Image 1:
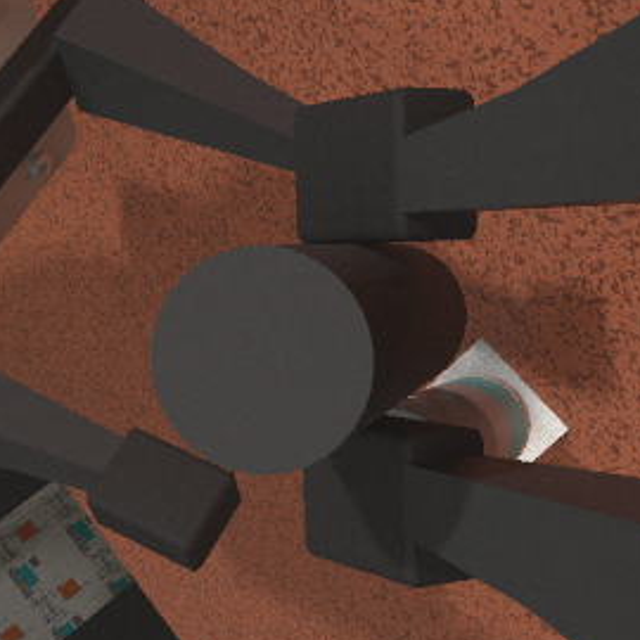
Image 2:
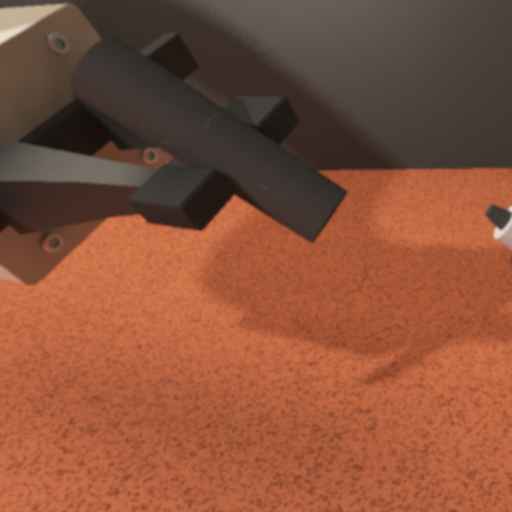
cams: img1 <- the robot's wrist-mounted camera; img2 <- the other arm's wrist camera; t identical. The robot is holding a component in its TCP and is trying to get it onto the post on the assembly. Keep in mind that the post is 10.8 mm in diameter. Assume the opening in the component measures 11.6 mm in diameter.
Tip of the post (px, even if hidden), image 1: (369, 491)
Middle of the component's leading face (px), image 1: (393, 315)
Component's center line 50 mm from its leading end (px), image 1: (260, 359)
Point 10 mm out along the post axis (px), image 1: (351, 502)
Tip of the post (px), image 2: (488, 209)
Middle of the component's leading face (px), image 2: (330, 217)
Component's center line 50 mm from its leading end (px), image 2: (100, 68)
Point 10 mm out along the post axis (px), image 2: (453, 186)
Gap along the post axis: 29.6 mm
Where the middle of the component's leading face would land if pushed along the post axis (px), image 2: (446, 286)
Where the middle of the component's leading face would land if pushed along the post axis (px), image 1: (438, 316)
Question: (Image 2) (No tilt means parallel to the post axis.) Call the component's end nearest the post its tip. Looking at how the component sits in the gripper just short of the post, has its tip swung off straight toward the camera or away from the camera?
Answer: Its tip has swung 3° toward the camera.
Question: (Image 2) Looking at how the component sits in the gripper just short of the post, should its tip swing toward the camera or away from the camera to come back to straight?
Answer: Its tip should swing 3° away from the camera.
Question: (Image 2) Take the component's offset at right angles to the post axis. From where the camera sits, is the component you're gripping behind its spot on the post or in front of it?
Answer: In front
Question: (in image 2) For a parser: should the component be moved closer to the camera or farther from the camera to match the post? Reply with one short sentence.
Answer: It should be moved farther from the camera.
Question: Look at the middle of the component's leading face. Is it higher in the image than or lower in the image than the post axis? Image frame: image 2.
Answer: Lower
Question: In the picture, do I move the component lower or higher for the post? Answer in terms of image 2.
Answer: Move it higher in the picture.
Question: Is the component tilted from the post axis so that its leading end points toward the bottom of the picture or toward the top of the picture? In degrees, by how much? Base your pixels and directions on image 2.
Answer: Down, 2°
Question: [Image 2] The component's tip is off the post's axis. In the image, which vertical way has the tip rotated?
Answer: Down
